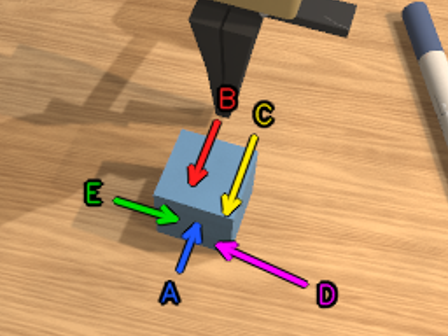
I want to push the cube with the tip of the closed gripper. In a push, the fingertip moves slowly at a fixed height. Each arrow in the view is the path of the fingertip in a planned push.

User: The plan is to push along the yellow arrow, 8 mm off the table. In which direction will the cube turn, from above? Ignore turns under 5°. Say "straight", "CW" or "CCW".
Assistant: CW
